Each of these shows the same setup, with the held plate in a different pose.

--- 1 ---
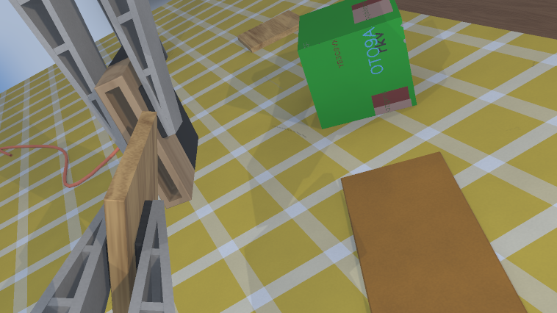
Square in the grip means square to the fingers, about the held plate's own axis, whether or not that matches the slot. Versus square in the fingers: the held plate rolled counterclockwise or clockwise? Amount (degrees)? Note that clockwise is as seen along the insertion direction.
0 deg
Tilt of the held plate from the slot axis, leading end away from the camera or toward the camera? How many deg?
away, 2 deg
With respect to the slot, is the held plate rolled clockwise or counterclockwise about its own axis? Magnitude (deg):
clockwise, 27 deg
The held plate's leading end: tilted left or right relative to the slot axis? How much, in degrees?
right, 1 deg
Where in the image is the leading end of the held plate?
(151, 175)

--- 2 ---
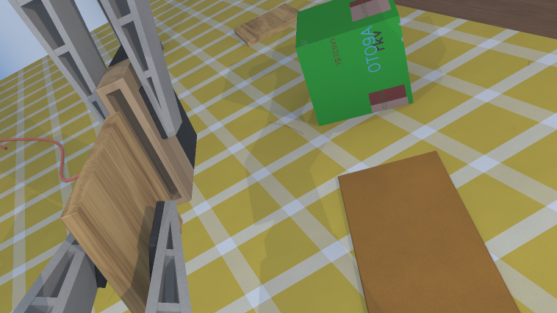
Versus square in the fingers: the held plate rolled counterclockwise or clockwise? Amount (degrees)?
counterclockwise, 26 deg
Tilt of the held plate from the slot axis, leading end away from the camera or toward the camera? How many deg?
0 deg
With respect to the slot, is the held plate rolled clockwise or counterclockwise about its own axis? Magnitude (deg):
0 deg
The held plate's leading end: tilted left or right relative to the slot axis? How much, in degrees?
0 deg
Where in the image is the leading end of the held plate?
(147, 171)

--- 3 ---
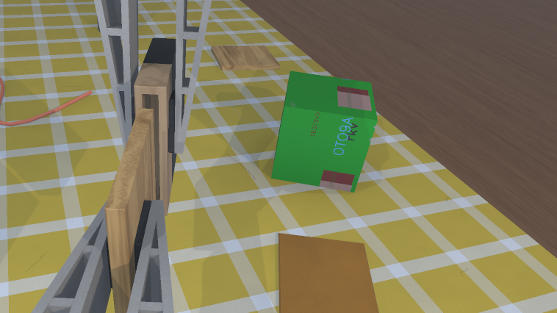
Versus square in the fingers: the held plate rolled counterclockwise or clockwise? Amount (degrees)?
0 deg
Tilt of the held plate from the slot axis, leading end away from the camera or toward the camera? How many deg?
0 deg
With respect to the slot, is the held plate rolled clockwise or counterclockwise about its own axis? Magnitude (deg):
0 deg
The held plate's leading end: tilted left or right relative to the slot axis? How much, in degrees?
0 deg
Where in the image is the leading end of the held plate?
(148, 171)

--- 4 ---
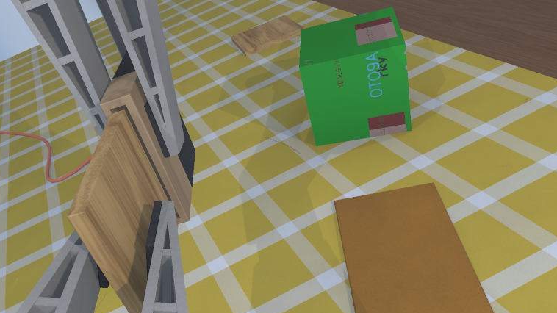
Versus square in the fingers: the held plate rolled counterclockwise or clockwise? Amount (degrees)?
counterclockwise, 22 deg
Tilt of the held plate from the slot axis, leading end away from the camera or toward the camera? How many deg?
0 deg
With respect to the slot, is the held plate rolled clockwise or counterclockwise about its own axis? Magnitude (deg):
0 deg
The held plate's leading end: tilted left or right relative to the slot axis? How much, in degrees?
0 deg
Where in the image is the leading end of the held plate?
(147, 171)
